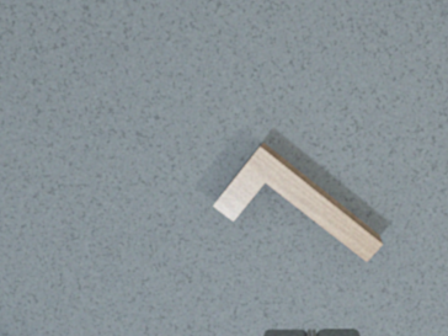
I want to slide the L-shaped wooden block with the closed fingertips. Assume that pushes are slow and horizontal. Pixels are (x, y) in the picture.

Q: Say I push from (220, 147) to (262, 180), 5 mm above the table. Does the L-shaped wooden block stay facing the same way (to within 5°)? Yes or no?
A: Yes
